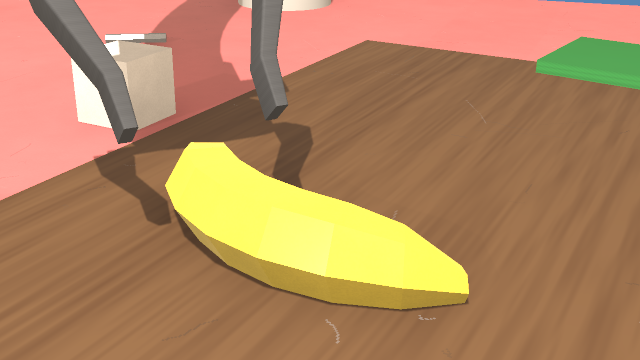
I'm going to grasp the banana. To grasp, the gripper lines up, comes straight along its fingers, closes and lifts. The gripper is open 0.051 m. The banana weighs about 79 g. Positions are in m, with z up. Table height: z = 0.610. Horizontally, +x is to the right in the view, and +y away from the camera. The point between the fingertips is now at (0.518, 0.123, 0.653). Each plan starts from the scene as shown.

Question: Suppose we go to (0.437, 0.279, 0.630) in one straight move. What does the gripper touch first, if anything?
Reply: The cube

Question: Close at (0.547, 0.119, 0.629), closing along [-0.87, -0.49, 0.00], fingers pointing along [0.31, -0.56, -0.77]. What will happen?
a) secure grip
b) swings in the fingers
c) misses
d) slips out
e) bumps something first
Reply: e

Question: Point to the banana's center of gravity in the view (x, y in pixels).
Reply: (265, 216)

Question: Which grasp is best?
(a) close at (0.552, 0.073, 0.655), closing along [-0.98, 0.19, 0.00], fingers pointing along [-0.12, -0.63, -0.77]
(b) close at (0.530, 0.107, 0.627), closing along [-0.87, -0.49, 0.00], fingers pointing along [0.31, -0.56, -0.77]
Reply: (b)

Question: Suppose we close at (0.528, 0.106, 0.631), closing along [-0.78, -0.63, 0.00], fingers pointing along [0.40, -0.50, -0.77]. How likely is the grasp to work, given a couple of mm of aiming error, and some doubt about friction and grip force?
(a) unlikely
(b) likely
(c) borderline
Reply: c

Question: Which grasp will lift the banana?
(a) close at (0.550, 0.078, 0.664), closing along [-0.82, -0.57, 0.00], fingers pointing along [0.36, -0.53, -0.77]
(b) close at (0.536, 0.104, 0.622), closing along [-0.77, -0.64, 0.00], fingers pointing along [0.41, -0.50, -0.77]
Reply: (b)

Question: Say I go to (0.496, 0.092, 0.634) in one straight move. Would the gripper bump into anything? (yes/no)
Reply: yes

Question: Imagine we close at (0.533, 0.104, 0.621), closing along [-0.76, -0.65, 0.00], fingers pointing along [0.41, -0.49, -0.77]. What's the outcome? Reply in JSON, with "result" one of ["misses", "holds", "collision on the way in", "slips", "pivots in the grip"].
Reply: {"result": "holds"}

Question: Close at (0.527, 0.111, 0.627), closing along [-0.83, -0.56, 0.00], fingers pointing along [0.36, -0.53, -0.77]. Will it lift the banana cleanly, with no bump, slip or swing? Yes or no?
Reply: Yes

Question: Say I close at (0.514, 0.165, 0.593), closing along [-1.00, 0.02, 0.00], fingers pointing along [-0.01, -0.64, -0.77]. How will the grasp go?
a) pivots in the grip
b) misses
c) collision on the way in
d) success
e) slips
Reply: c
